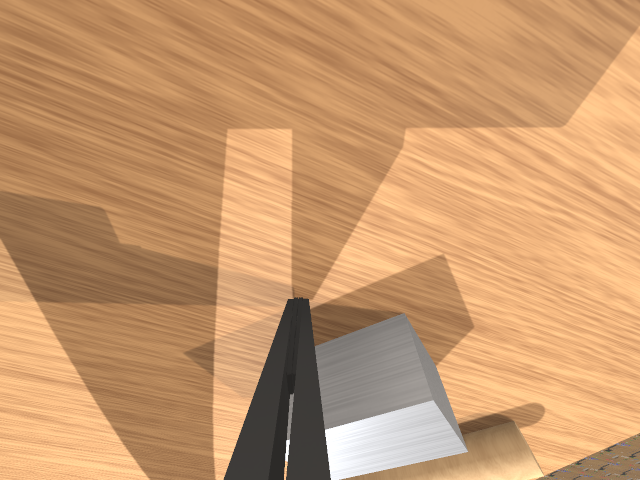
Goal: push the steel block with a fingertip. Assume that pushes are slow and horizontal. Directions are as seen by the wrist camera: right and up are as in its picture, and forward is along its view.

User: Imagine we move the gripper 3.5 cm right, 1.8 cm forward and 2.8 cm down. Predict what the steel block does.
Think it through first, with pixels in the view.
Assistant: The push goes from (299, 307) to (369, 352).
In the view, it goes mostly right.
The center of mass is at (361, 401). Projected to the push's height, it's at (357, 372).
The push's line passes above the center of mass.
Pushing right, above the center of mass, turns it clockwise.
Answer: It slides, and turns clockwise by about 25° (seen from above).

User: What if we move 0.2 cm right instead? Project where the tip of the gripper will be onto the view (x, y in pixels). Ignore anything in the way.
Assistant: (303, 307)

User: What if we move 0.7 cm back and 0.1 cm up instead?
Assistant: (298, 307)

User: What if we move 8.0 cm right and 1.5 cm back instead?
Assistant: (492, 315)

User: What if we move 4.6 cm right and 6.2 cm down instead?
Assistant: (399, 442)
